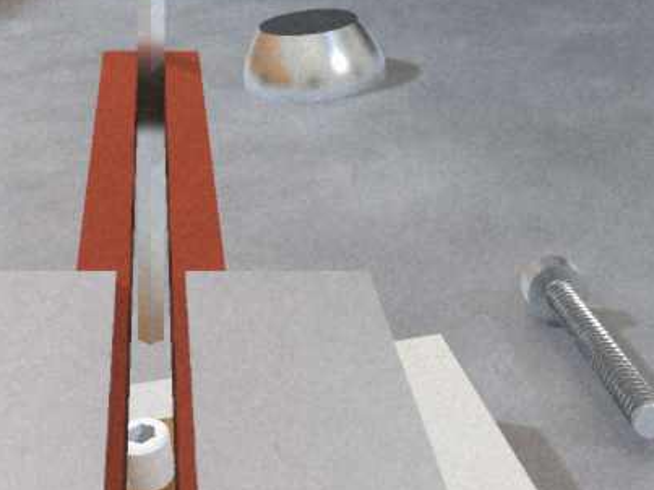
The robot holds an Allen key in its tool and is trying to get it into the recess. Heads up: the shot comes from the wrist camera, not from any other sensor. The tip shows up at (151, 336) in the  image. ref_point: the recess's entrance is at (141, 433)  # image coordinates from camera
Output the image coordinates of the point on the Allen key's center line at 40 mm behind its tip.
(150, 55)
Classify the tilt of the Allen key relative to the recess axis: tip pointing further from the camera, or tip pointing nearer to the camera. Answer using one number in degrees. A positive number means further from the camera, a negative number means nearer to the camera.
7
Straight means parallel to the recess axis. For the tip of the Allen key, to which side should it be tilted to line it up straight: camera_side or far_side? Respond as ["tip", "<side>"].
["tip", "camera_side"]
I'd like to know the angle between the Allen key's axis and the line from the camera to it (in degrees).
53 deg
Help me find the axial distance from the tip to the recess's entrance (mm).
10 mm
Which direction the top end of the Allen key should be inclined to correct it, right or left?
It should be inclined to the left.
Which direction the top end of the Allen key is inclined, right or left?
It is inclined to the right.
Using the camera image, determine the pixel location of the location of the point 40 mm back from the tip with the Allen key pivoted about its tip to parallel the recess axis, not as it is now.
(105, 47)
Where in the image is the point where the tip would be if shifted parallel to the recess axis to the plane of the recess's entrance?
(162, 405)
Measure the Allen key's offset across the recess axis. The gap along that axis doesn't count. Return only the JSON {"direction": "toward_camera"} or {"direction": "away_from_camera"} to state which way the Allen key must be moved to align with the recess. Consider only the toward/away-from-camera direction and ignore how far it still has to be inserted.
{"direction": "toward_camera"}
